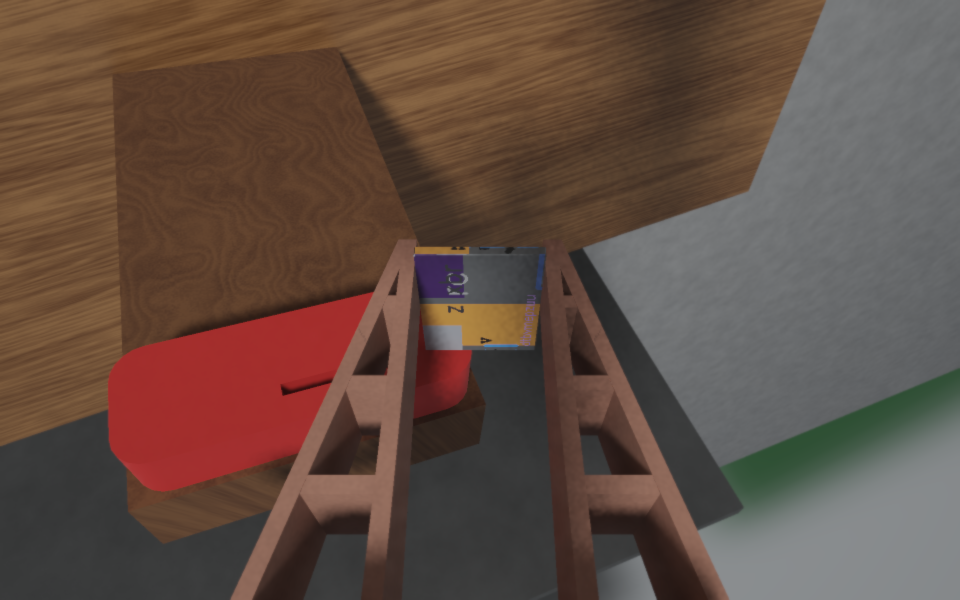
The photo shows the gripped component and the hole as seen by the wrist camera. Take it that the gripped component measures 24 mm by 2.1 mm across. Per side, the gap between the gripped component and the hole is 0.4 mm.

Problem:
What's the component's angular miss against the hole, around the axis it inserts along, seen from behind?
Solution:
20 degrees clockwise
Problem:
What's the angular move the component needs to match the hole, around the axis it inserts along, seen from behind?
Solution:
20 degrees counterclockwise
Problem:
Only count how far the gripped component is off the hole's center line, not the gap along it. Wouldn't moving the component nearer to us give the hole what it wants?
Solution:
Yes
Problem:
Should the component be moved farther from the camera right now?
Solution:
No
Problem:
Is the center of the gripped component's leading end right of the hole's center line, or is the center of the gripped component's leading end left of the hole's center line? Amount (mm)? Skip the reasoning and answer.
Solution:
Right, 30.3 mm
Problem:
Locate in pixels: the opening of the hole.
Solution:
(340, 374)
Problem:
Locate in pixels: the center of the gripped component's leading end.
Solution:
(480, 346)
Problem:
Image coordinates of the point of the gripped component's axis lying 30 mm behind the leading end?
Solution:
(480, 257)
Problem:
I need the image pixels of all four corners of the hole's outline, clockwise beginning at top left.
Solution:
(280, 384), (395, 353), (398, 364), (282, 396)
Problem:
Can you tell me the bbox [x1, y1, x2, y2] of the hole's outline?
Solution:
[280, 353, 398, 396]
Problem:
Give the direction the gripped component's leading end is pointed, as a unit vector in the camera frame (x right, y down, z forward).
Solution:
[0.00, 0.60, 0.80]
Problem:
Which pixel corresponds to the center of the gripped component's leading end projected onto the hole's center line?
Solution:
(340, 371)
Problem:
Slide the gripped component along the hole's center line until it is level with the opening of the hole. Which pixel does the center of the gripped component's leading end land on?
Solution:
(479, 348)
